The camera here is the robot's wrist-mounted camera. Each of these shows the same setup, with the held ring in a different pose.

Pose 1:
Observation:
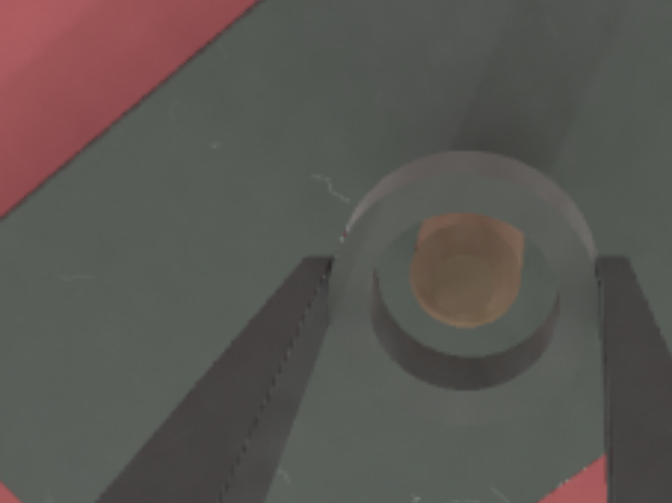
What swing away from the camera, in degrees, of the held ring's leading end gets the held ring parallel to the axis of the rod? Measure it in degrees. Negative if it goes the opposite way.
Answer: 0.2
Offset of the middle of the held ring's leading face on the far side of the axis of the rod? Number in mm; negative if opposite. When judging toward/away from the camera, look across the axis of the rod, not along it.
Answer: -1.6
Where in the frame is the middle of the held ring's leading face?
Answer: (468, 273)
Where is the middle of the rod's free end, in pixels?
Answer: (463, 284)

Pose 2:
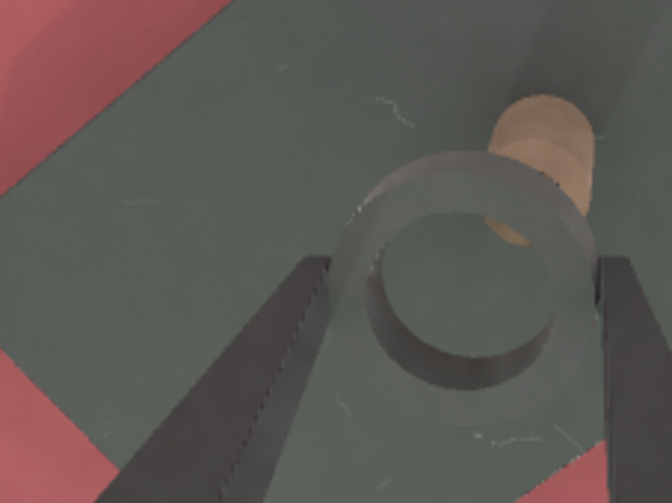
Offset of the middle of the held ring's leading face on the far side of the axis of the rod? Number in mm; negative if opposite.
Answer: 6.9
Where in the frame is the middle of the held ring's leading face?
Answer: (472, 273)
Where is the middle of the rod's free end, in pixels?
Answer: (531, 201)

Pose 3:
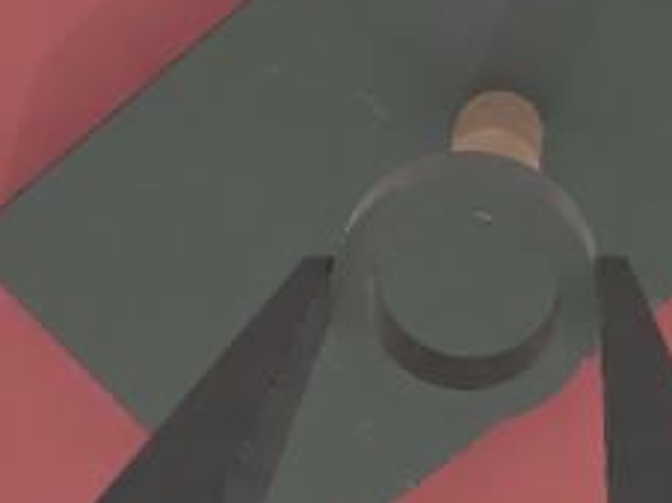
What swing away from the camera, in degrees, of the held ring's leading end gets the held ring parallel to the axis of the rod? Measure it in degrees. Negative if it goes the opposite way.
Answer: -0.1
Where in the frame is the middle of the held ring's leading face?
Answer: (469, 273)
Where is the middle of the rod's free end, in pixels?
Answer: (491, 179)

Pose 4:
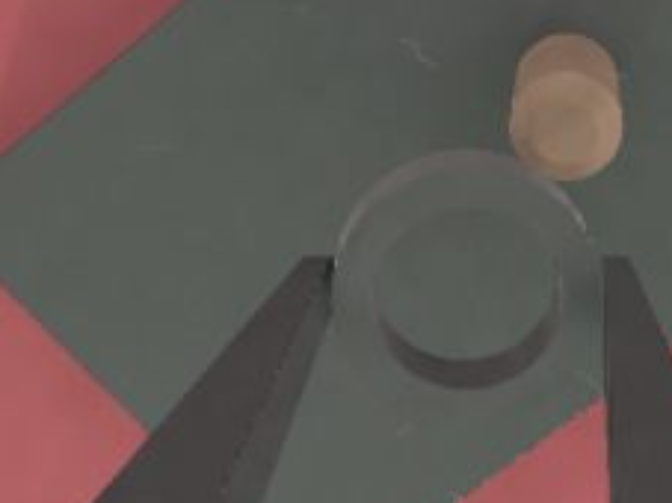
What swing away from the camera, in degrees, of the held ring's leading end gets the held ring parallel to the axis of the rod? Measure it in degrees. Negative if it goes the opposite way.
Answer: -3.8
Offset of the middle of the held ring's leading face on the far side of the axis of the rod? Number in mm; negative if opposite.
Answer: 12.0
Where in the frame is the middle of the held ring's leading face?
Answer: (465, 274)
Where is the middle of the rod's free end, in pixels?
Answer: (565, 133)

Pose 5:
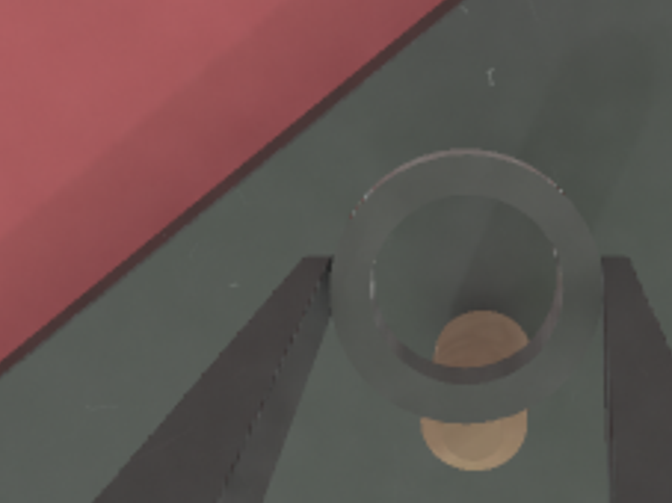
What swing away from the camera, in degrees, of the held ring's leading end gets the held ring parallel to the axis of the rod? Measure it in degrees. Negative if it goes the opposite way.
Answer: -13.3
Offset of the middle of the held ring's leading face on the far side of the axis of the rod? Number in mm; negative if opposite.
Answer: -15.6
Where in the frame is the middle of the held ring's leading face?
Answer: (465, 277)
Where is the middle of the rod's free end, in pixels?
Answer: (472, 433)

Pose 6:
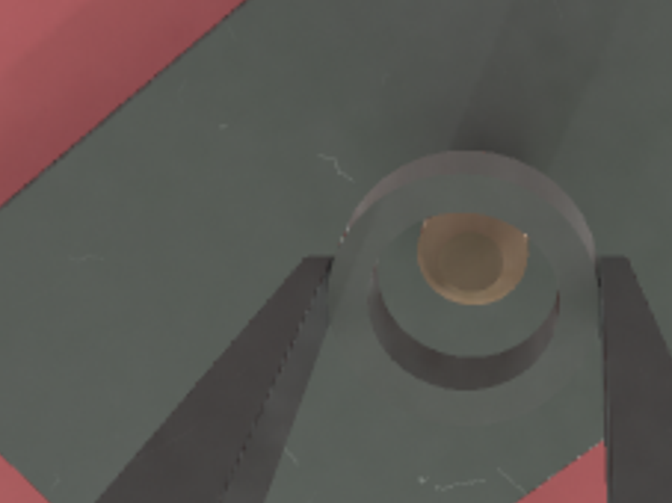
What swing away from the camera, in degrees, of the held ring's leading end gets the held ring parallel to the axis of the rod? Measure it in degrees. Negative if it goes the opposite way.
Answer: 0.0
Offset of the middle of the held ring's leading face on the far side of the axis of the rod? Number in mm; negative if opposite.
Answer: 0.0
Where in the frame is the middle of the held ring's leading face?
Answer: (469, 273)
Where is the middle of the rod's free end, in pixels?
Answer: (471, 262)

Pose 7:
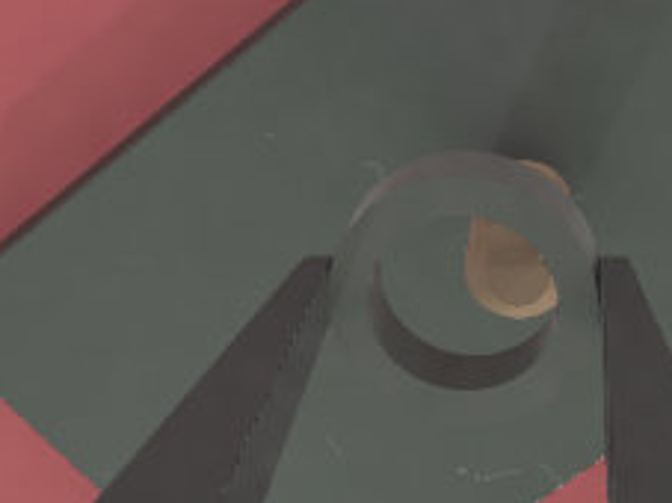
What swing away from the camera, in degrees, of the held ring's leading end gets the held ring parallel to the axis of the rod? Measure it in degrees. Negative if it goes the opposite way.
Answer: -1.3
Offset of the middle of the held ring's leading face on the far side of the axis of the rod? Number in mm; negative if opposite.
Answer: -2.4
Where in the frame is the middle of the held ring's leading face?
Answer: (470, 272)
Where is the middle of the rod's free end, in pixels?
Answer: (517, 279)

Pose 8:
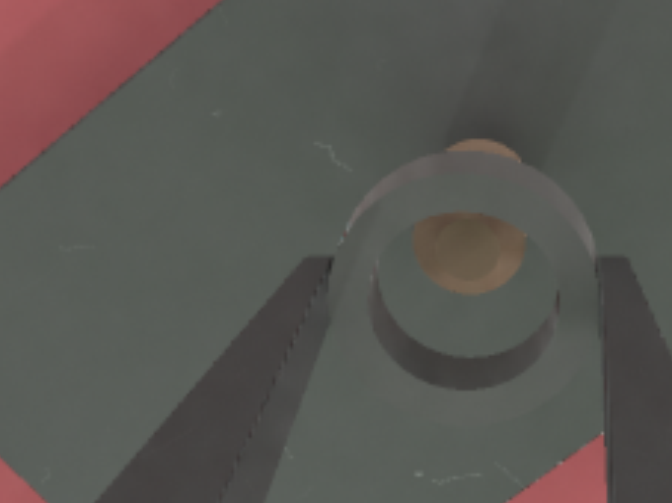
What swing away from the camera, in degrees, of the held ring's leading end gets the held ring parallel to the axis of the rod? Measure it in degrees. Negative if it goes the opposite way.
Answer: -0.4
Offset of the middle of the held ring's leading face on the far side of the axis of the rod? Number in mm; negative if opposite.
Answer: 1.7
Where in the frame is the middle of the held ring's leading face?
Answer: (469, 273)
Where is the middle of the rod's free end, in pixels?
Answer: (467, 250)
